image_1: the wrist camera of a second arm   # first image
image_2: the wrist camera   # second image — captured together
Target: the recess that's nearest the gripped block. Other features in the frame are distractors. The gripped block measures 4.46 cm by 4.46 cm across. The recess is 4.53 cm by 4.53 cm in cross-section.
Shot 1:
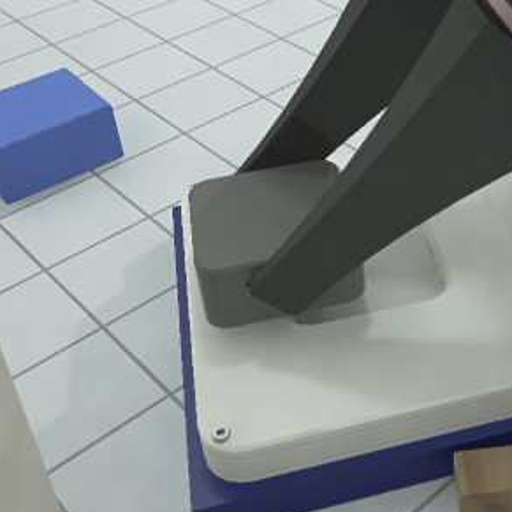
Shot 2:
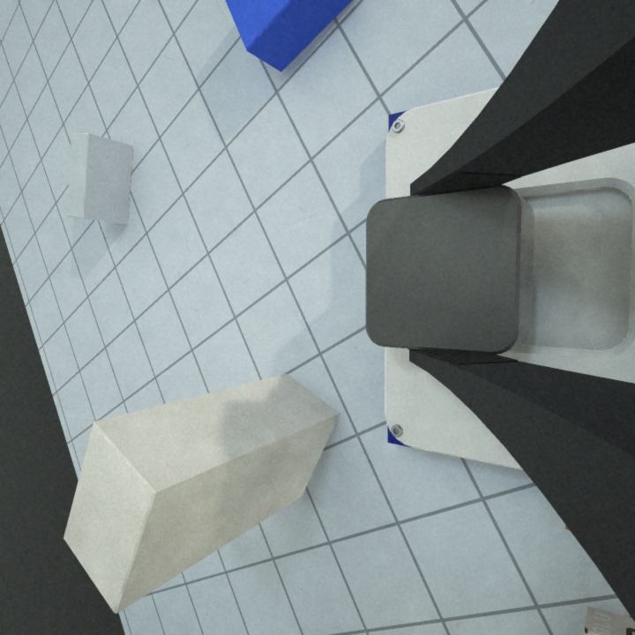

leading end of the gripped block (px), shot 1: (280, 266)
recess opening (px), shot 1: (357, 256)
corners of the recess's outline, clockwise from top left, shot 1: (272, 226), (412, 199), (451, 290), (292, 324)
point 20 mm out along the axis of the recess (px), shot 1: (352, 203)
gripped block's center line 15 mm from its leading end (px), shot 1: (273, 225)
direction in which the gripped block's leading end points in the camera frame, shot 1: [0.03, 0.86, 0.51]
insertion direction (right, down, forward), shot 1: [0.03, 0.85, 0.52]
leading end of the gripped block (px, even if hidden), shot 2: (457, 274)
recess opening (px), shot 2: (537, 270)
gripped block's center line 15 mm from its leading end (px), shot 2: (440, 272)
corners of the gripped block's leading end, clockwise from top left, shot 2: (395, 213), (532, 198), (528, 346), (394, 338)
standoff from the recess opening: 0.27 cm
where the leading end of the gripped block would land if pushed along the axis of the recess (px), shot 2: (459, 274)
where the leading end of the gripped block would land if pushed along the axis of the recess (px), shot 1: (281, 273)
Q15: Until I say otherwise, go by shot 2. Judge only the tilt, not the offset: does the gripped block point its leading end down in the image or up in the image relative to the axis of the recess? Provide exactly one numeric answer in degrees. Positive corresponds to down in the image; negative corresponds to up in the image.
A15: 1
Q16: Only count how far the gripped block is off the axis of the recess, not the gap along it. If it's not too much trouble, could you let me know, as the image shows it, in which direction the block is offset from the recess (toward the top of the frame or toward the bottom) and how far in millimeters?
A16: Toward the bottom of the frame, 0.9 mm
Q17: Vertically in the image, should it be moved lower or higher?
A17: Higher
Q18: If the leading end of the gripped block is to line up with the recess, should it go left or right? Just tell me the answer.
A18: right
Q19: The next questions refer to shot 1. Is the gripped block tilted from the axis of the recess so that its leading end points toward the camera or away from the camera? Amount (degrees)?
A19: 1 degree toward
